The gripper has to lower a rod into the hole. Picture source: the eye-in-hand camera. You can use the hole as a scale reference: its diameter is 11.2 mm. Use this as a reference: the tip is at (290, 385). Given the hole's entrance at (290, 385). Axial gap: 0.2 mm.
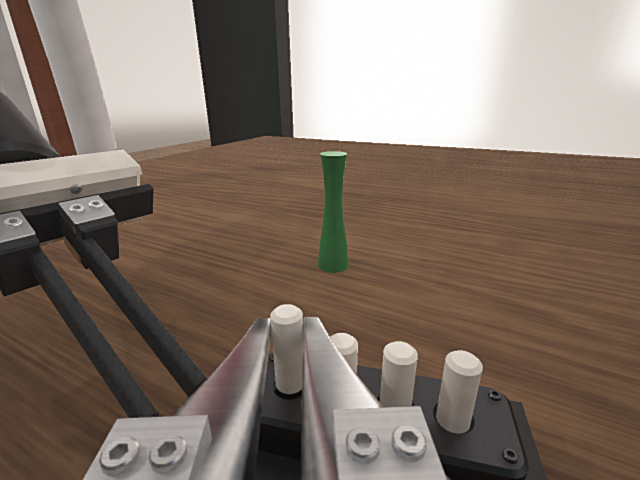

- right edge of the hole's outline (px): (305, 383)
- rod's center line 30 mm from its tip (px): (286, 318)
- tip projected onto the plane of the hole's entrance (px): (290, 385)
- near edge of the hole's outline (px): (291, 397)
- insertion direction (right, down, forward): [0.01, 0.92, 0.40]
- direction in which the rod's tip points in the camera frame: [0.01, 0.92, 0.40]
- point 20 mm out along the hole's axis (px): (287, 342)
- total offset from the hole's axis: 0.1 mm
